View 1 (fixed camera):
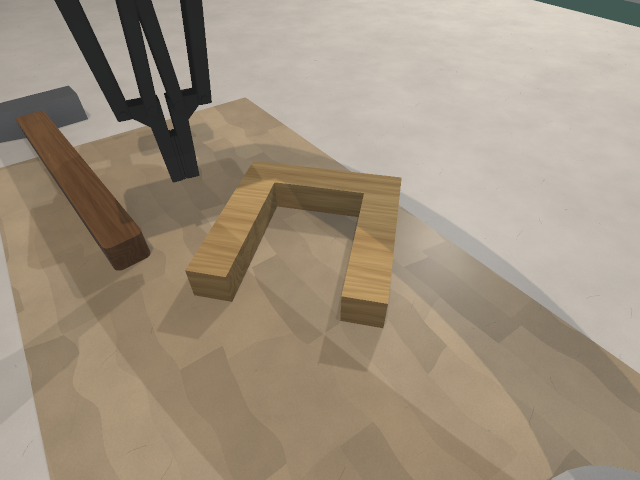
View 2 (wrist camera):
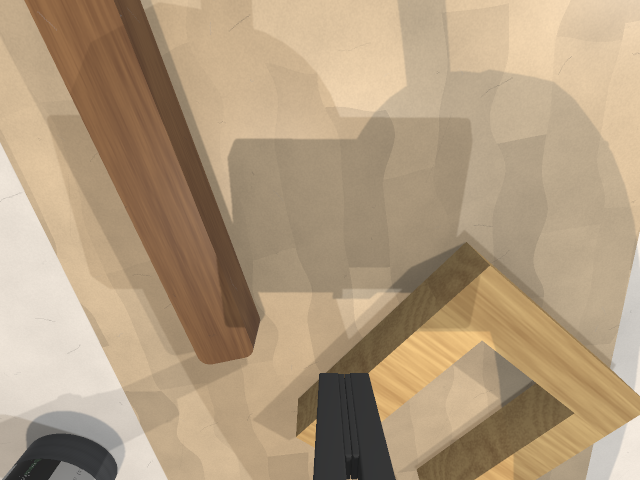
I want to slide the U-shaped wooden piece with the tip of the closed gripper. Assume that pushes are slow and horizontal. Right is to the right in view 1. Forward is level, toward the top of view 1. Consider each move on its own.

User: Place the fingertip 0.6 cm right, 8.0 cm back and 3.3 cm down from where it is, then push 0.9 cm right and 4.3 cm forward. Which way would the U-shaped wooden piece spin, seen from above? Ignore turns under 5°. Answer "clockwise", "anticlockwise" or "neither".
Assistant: clockwise

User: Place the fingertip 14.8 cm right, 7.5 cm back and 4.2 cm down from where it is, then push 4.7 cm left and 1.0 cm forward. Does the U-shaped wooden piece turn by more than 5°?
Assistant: Yes.

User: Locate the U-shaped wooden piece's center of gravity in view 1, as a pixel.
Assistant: [311, 221]
